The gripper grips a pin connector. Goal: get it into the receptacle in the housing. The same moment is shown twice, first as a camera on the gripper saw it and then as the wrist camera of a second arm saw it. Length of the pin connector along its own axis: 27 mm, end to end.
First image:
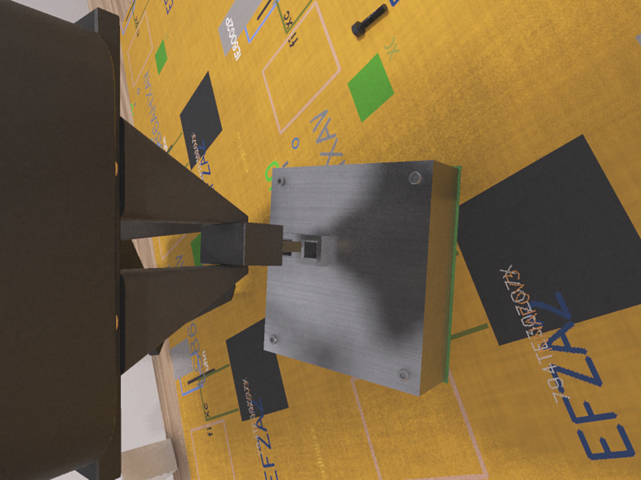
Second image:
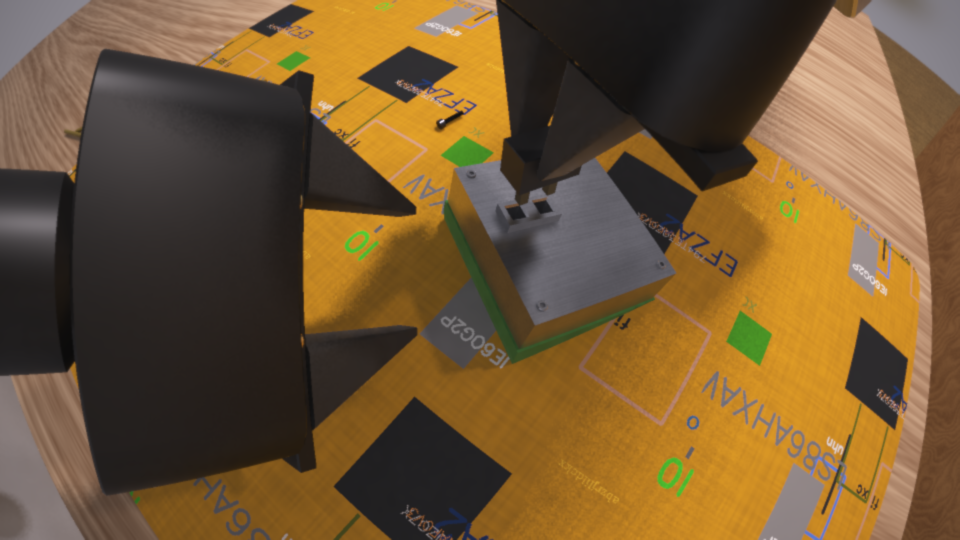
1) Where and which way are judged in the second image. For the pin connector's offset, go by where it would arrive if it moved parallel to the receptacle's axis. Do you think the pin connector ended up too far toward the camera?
No

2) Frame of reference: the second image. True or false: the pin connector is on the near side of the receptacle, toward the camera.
False

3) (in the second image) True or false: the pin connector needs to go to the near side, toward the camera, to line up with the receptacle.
True

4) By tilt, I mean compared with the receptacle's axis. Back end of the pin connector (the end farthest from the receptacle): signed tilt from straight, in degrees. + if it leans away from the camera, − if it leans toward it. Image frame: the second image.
-3.4°

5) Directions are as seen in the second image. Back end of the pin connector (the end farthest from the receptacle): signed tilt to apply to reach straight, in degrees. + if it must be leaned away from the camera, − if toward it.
3.4°

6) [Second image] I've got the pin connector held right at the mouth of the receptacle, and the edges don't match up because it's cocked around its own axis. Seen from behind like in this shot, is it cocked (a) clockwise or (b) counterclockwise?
b

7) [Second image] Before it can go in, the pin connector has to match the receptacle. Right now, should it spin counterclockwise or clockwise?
clockwise

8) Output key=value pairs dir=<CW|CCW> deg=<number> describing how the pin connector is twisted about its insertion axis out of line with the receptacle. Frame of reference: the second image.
dir=CCW deg=4.2

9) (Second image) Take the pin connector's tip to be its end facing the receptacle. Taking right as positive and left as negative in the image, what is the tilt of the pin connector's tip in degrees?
6.6°

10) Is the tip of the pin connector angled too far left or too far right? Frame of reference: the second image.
Too far right

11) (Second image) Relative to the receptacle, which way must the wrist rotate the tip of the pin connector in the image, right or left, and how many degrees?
Left, 6.6 degrees
